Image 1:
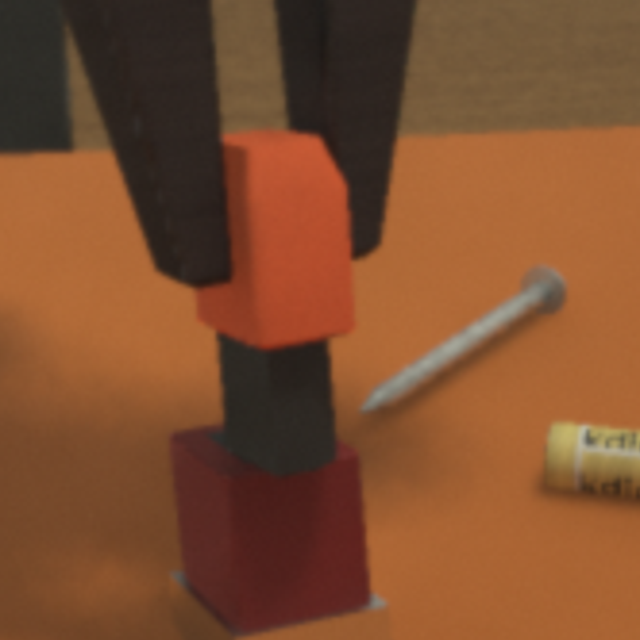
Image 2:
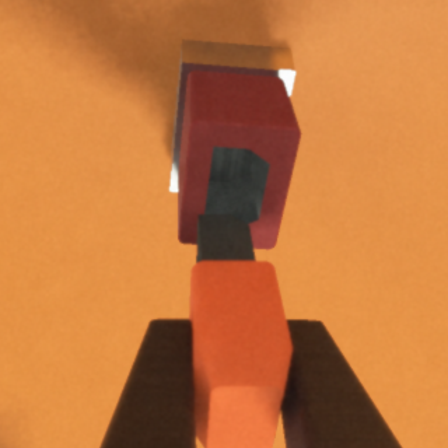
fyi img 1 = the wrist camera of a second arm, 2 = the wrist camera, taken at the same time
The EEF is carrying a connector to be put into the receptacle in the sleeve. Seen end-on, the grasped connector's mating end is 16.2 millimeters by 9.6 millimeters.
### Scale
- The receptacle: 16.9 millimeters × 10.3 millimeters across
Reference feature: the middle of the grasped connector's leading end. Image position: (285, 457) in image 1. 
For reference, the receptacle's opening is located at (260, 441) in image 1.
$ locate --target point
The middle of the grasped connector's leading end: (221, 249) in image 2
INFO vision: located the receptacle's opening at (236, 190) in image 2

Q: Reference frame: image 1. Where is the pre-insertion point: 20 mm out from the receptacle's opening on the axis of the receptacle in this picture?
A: (246, 299)

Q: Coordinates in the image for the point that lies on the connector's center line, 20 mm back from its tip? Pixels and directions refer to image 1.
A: (273, 307)

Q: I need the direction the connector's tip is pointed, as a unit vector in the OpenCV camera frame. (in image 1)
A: [0.10, 0.97, 0.23]

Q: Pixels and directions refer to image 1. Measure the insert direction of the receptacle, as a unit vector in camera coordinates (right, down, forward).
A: [0.11, 0.96, 0.24]

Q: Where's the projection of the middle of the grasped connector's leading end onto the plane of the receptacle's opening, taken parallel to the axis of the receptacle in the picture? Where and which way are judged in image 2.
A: (221, 245)

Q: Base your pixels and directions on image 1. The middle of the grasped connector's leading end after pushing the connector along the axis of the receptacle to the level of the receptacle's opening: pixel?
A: (285, 465)

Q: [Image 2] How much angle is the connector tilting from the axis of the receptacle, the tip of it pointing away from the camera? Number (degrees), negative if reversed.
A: -0.2

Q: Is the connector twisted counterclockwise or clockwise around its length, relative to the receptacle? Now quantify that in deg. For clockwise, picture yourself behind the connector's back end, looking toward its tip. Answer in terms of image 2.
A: Counterclockwise, 4.1 degrees

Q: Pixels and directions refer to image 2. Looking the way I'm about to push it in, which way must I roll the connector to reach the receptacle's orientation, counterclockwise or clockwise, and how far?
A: Clockwise, 4.1°.

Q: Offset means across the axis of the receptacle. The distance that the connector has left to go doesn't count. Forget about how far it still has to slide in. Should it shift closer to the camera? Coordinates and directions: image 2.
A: Yes

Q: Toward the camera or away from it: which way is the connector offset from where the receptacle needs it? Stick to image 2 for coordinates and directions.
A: Away

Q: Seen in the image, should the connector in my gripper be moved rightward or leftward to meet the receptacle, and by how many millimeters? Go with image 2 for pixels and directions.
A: Rightward, 4 mm
